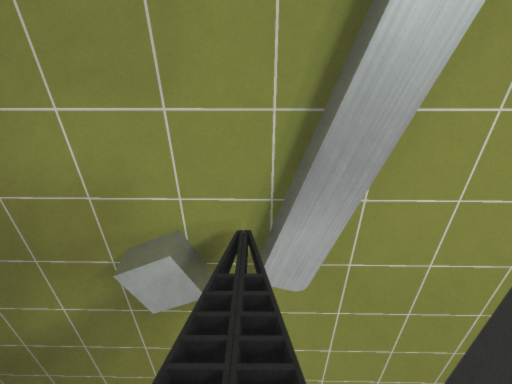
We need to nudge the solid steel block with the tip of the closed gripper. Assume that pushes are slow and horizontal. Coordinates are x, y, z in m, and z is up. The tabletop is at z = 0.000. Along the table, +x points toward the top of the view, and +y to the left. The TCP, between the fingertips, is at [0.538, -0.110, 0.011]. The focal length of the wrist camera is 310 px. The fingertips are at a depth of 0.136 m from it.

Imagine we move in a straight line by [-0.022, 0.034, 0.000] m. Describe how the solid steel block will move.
It slides along with almost no turn.
